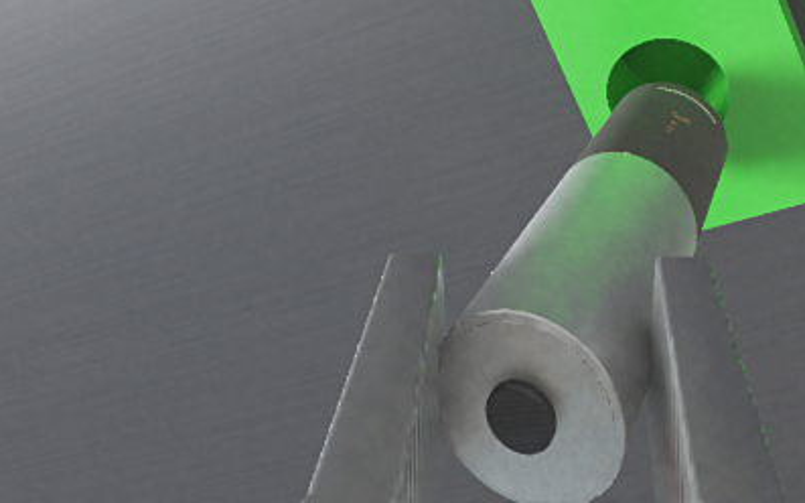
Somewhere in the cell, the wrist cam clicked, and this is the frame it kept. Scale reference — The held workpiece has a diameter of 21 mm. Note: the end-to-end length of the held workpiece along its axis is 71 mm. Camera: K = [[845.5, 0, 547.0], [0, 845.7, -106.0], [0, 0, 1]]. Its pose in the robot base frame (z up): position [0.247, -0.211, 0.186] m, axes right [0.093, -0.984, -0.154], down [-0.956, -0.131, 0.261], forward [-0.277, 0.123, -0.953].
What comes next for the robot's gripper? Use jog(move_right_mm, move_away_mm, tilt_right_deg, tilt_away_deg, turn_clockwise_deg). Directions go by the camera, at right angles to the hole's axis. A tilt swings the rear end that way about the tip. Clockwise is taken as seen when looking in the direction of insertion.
jog(-0.4, -4.4, 11, 8, 0)
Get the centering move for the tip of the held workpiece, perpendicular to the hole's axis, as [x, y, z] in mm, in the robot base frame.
[4.3, 0.8, 0.0]
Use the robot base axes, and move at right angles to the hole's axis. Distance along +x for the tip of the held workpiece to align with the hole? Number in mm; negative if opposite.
+4.3
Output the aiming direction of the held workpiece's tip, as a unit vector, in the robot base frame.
[-0.11, -0.20, -0.97]
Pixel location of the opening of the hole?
(667, 94)
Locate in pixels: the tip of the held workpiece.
(667, 139)
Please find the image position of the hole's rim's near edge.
(669, 38)
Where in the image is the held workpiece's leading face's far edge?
(664, 194)
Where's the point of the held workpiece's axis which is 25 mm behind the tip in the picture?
(633, 204)
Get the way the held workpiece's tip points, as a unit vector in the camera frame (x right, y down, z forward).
[0.34, -0.12, 0.93]
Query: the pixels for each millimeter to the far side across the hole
4.9
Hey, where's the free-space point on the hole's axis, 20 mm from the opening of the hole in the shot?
(665, 155)
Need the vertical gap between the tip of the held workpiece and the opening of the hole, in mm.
7.9
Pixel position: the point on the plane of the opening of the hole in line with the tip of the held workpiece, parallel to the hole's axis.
(668, 116)
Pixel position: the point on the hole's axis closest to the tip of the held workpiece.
(666, 116)
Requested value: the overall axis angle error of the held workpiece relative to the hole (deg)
13
